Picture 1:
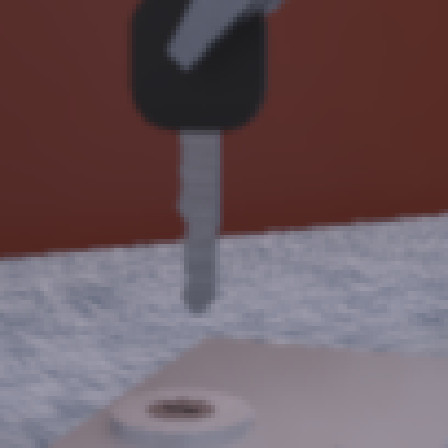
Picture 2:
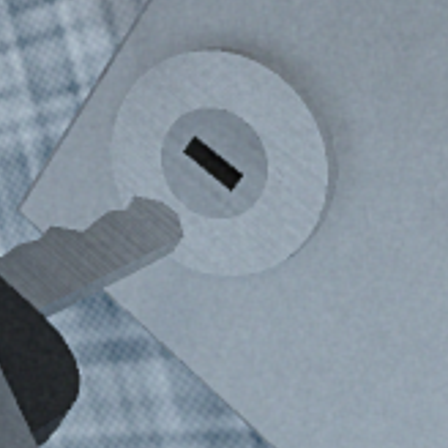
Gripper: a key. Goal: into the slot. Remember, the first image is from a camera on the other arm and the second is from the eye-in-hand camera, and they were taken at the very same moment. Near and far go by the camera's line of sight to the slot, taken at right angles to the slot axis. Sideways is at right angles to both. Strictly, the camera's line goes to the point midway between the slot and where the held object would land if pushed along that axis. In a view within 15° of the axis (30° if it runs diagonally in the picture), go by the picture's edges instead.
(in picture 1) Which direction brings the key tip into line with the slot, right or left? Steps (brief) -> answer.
Tip at (198, 312), slot at (180, 409)
Gap along the axis ≈ 18.1 mm
Pushed straight in, it lands at (198, 411)
Its miss has a component of 17.2 px right
Scale that way ≈ 5.61 px/mm
Offset = 17.2 / 5.61 = 3.1 mm
Answer: Left

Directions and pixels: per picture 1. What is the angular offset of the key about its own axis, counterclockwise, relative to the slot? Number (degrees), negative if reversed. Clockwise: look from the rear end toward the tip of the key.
2

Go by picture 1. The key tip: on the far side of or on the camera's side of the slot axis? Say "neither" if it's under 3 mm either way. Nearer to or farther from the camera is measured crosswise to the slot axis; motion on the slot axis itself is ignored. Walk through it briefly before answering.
Picture 1: tip at (198, 312), slot at (180, 409)
Picture 2: tip at (165, 216), slot at (213, 163)
Let g be the gap along the axis, d the offset away from picture 1's camera, and s the offset to the right in picture 1
s ≈ 3.1 mm
In picture 1 it looks 16.8 mm out along the axis: 0.95 g + 0.31 d = 16.8
In picture 2 it looks 2.9 mm across the axis (down is positive): -0.76 d + 0.65 s = 2.9
Solving: g = 18.1 mm, d = -1.2 mm
Answer: neither
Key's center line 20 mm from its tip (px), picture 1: (198, 196)
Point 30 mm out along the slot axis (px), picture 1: (179, 243)
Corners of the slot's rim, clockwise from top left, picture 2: (194, 134), (244, 174), (231, 192), (182, 151)
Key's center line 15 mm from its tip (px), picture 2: (91, 249)
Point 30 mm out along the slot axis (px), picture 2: (81, 217)
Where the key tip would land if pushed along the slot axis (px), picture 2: (236, 183)
